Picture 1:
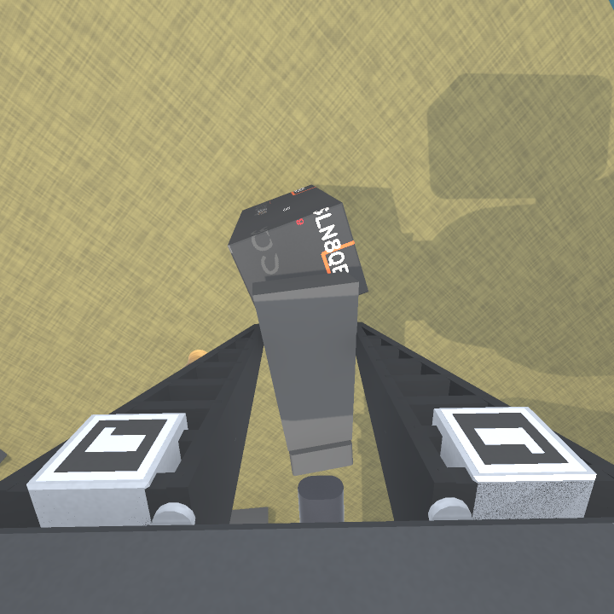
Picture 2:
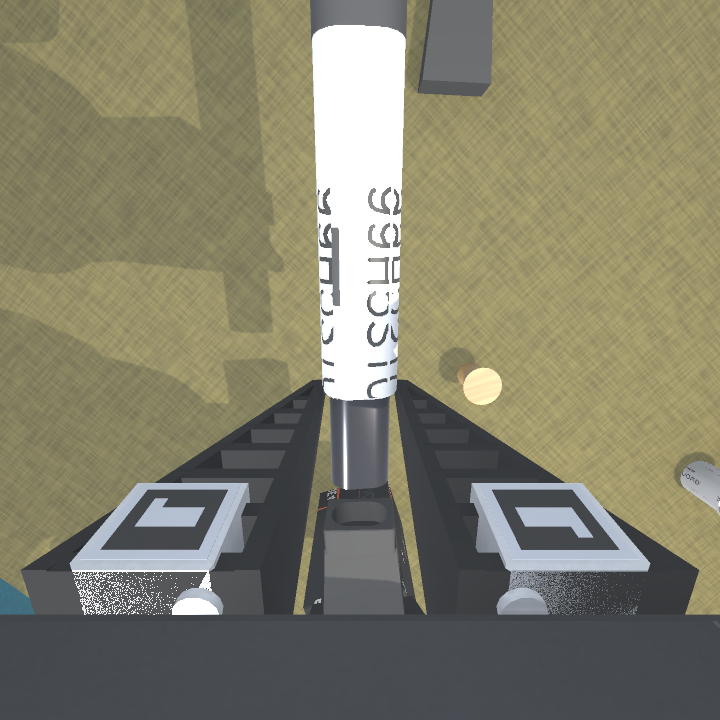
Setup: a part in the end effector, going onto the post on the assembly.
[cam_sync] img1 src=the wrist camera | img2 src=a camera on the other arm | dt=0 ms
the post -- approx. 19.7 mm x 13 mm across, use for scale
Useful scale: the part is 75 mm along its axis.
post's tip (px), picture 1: [320, 487]
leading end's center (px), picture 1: [319, 455]
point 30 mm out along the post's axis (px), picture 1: [318, 428]
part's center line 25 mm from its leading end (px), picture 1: [314, 404]
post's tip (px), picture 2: [360, 477]
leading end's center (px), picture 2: [359, 513]
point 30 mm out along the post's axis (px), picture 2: [360, 548]
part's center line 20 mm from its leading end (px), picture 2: [362, 558]
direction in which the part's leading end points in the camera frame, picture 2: [-0.05, -0.95, -0.30]
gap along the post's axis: 1.55 cm
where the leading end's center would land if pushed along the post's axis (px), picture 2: [359, 475]
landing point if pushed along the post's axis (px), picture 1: [320, 484]
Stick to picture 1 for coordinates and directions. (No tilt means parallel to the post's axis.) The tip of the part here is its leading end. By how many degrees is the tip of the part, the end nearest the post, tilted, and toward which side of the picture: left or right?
3° to the right
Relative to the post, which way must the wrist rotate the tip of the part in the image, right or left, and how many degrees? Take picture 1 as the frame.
Left, 3 degrees
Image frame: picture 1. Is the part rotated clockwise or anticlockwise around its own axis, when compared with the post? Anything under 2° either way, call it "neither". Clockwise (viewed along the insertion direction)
anticlockwise
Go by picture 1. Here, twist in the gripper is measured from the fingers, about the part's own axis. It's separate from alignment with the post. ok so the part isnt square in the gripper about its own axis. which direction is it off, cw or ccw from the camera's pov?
ccw
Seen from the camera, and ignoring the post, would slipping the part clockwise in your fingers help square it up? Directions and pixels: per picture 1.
Yes
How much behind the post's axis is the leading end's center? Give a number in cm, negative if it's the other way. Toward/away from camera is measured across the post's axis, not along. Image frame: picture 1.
0.13
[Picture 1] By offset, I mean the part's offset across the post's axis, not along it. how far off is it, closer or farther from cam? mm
farther, 1.3 mm
